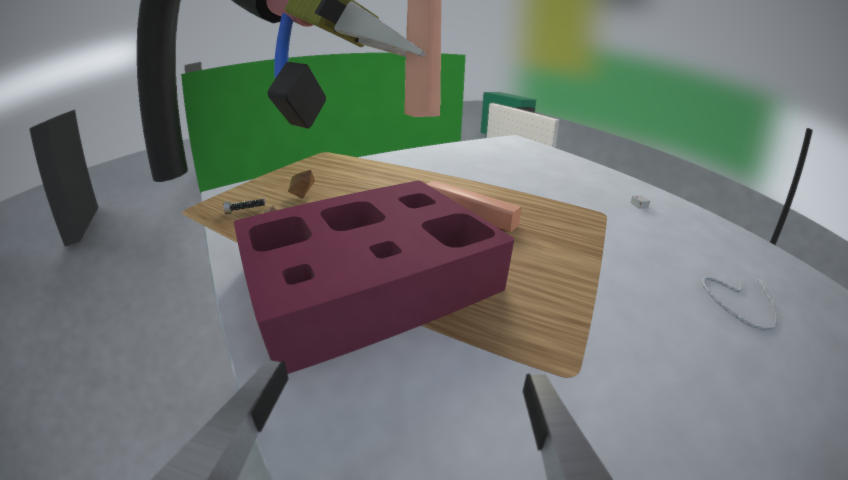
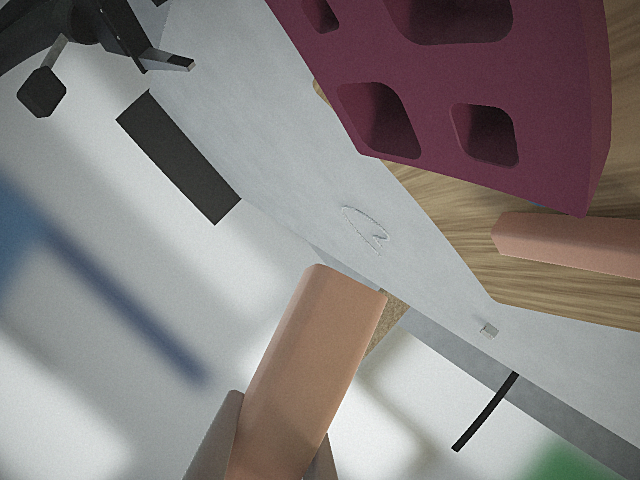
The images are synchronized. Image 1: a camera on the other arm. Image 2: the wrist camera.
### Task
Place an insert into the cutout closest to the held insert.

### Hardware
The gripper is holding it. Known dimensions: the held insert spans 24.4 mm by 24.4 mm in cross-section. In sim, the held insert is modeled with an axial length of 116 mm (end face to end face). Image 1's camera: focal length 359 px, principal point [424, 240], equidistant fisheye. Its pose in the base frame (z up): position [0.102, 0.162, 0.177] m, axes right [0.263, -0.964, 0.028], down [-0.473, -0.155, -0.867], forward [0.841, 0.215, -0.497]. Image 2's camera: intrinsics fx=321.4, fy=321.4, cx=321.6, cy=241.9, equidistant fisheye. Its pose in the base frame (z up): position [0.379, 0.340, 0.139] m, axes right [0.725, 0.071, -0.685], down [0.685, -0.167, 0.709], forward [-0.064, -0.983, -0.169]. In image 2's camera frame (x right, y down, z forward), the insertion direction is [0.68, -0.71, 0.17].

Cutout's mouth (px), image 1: [416, 200]
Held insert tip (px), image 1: [422, 114]
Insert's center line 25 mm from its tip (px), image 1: [423, 85]
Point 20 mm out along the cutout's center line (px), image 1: [417, 179]
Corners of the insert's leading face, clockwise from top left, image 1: [402, 113], [430, 111], [441, 116], [415, 117]
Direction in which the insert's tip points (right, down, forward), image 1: [-0.02, 0.98, 0.19]
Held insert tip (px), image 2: [344, 283]
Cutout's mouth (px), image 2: [483, 135]
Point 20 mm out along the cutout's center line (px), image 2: [459, 166]
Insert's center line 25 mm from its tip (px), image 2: [310, 356]
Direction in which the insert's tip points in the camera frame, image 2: [0.42, -0.87, 0.27]
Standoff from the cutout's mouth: 79.0 mm
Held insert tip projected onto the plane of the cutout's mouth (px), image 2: [474, 135]
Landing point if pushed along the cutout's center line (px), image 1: [420, 202]
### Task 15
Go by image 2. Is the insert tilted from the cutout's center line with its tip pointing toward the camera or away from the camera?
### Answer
Away
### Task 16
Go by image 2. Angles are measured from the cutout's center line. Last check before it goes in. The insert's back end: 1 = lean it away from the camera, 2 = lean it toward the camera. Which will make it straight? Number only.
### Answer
1
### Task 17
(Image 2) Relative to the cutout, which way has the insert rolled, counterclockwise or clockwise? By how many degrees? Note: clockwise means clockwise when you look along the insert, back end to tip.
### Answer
35° counterclockwise
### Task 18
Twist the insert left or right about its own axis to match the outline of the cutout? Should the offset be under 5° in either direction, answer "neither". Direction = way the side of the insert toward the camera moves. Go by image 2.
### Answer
Right
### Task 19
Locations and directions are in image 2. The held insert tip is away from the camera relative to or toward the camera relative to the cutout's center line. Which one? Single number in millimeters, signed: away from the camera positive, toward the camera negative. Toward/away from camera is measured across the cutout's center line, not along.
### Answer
3.6
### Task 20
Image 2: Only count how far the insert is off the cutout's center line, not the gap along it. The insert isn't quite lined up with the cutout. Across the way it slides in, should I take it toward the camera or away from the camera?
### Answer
toward
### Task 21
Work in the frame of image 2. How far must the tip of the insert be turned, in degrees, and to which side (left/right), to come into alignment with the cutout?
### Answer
18 degrees, right
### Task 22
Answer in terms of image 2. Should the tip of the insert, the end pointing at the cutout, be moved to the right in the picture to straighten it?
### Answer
Yes
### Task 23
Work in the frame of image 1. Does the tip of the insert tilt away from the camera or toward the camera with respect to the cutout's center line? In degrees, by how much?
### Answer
19° toward
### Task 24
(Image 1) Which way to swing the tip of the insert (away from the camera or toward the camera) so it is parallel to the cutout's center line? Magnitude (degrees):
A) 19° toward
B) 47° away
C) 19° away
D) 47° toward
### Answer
C
